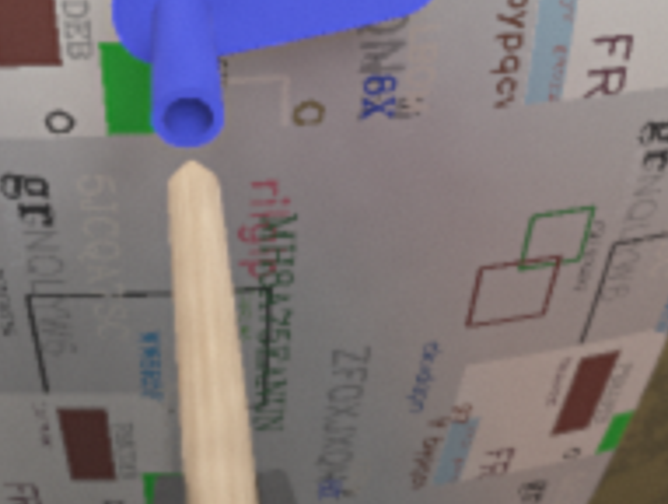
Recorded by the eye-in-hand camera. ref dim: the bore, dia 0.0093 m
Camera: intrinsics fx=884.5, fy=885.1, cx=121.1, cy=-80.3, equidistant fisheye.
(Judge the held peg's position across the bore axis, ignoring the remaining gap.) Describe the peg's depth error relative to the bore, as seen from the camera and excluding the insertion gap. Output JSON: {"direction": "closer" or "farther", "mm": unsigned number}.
{"direction": "farther", "mm": 4.3}

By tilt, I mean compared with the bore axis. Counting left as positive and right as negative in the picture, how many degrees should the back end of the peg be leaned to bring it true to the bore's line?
2°

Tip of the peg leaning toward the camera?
Yes

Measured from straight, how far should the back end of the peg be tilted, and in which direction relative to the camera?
5°, toward the camera
